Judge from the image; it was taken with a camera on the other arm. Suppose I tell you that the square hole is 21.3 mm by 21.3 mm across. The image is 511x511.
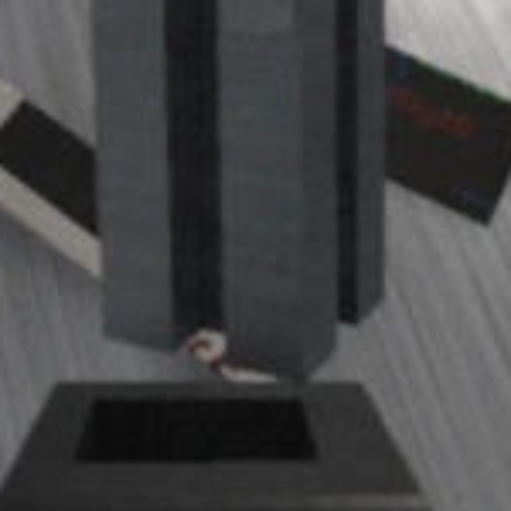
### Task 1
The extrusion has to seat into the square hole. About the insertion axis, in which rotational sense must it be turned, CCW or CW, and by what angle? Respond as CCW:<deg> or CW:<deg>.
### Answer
CCW:28

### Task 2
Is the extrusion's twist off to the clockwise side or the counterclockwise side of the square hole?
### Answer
clockwise

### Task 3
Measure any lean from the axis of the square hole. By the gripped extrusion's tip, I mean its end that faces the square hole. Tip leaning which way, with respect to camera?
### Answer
Away from the camera.

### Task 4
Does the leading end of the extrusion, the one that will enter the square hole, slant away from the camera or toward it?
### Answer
away
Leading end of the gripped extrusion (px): x=248, y=317
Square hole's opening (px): x=196, y=427
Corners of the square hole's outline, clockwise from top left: x=94, y=398, x=300, y=397, x=320, y=462, x=71, y=462
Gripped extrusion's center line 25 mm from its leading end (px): x=244, y=59
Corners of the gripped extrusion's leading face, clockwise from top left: x=103, y=338, x=205, y=265, x=384, y=298, x=304, y=384
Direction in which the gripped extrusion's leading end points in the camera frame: [0.03, 0.99, 0.16]
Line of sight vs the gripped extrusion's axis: 66°
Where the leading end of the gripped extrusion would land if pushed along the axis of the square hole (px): x=250, y=426
